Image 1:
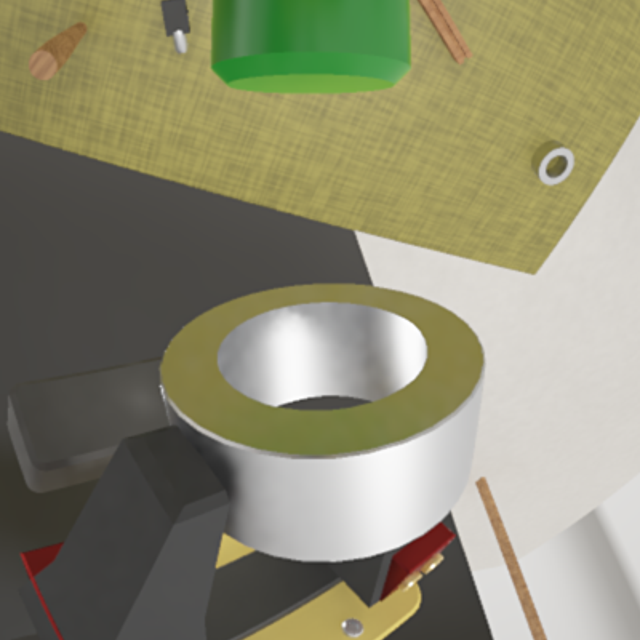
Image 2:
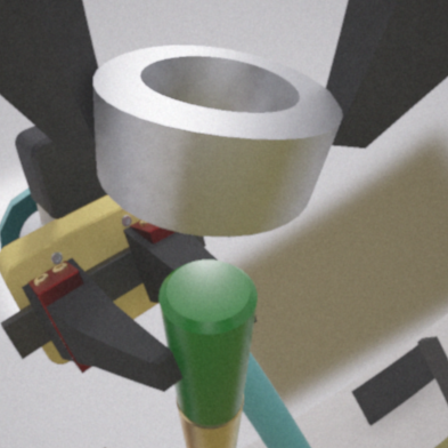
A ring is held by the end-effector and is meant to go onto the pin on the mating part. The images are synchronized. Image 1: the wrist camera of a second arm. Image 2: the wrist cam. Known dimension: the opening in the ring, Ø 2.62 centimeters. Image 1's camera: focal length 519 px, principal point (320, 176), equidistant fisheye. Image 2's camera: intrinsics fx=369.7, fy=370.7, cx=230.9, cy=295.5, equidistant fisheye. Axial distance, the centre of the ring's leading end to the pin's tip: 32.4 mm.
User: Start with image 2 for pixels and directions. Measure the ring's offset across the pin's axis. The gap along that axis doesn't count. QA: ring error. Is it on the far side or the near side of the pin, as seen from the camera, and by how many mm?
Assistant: Far side, 2.1 mm

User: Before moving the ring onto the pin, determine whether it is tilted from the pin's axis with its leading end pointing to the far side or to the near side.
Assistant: Far side

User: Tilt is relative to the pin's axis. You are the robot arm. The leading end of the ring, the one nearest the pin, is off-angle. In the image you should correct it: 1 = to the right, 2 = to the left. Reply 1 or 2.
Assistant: 1

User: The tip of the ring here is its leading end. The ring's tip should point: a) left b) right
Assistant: b
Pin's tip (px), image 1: (310, 85)
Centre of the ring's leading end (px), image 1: (321, 347)
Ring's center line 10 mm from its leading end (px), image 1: (324, 409)
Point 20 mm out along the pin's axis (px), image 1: (311, 248)
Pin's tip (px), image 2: (208, 288)
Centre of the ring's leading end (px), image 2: (206, 163)
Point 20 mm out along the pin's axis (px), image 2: (207, 221)
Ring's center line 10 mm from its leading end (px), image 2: (214, 116)
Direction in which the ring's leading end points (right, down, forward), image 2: [-0.17, 0.59, 0.79]
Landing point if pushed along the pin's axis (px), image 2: (207, 282)
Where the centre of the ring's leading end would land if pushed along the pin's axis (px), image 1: (321, 84)

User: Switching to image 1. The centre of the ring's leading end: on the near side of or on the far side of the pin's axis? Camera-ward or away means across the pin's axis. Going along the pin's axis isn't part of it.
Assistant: Near side

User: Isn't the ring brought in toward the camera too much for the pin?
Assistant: Yes

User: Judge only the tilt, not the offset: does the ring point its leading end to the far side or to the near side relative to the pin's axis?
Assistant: Near side

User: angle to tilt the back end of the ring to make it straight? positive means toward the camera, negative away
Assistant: +9°

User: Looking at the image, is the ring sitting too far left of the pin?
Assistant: No

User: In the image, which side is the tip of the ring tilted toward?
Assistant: Left
